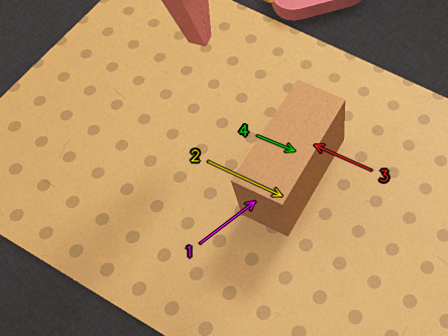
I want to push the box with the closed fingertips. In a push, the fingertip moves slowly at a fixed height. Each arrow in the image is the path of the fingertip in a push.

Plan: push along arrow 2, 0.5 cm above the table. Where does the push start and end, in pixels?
From (208, 161) to (281, 195)

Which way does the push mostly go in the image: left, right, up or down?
right

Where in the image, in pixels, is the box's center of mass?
(292, 158)

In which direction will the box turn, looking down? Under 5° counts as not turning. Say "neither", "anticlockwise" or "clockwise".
anticlockwise
